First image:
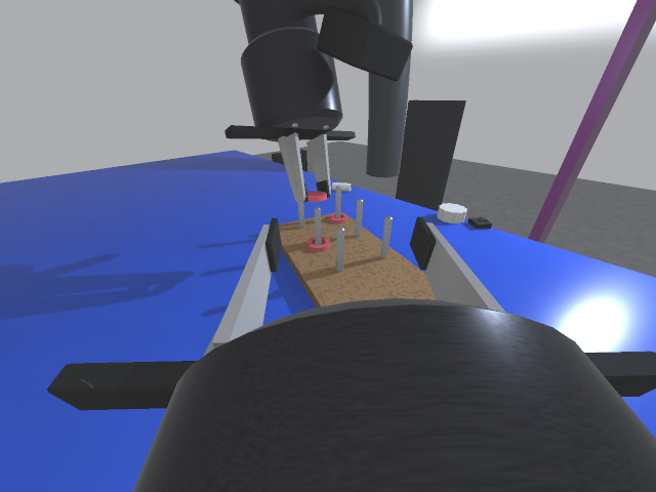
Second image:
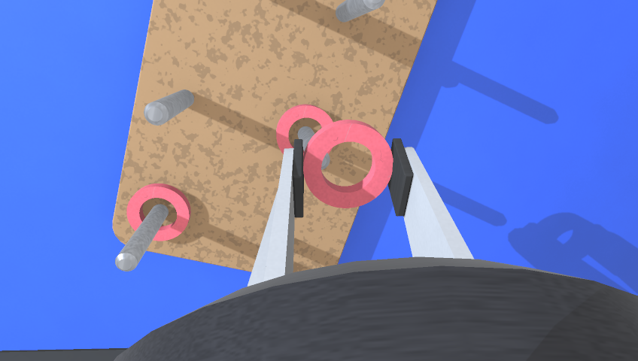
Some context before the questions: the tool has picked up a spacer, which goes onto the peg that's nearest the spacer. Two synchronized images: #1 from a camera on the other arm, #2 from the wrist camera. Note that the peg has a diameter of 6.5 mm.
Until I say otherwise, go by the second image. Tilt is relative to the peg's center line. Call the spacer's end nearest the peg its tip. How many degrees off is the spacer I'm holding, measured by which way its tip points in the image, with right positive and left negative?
4°

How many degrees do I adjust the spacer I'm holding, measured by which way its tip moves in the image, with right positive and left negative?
-4°

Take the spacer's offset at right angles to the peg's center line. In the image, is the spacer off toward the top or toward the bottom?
Top

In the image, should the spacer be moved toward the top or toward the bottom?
Bottom

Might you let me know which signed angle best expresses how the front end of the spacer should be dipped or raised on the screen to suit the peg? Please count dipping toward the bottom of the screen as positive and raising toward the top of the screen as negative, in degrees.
+4°

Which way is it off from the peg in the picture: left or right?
Right

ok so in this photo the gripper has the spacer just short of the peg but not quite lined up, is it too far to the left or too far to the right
too far to the right
